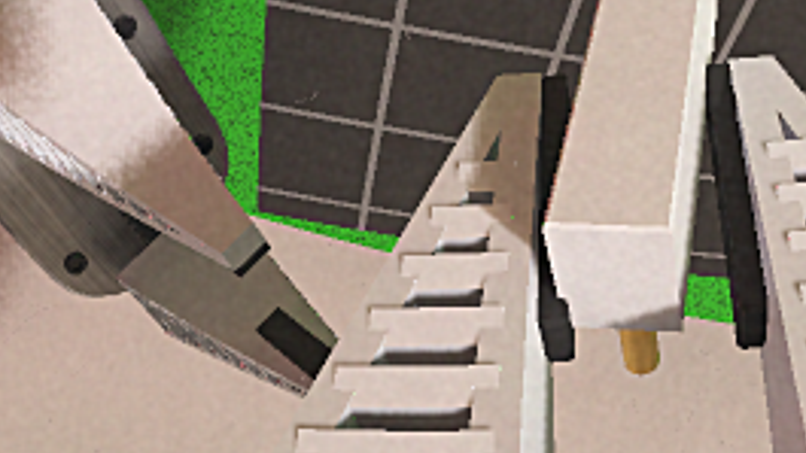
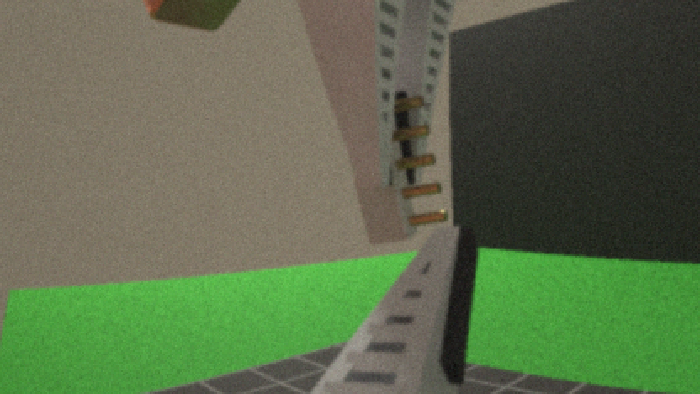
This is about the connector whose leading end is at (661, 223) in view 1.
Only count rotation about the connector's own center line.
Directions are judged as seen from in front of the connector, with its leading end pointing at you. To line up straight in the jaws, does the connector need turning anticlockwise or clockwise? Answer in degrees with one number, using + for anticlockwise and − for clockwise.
-10

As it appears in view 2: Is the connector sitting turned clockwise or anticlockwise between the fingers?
Anticlockwise
